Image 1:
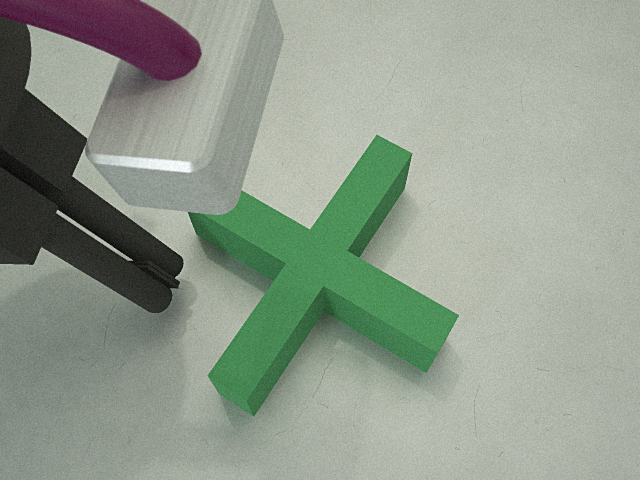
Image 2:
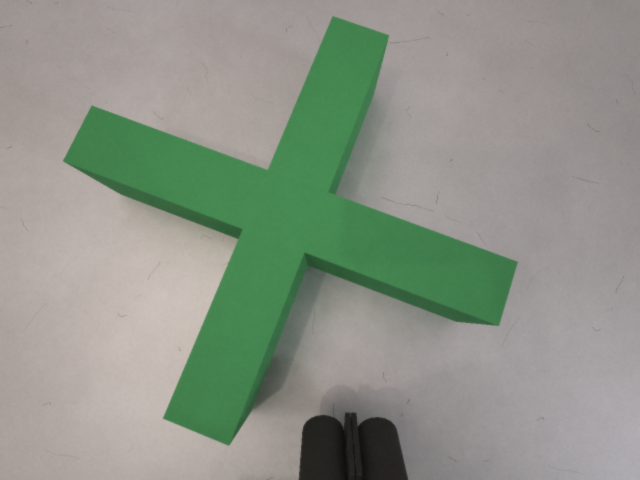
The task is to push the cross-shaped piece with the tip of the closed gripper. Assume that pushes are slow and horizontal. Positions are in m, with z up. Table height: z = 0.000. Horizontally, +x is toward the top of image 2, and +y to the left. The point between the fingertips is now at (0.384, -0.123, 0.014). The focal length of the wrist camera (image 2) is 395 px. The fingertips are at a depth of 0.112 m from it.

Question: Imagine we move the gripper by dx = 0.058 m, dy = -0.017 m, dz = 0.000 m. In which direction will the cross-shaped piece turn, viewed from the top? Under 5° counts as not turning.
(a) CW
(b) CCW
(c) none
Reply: b
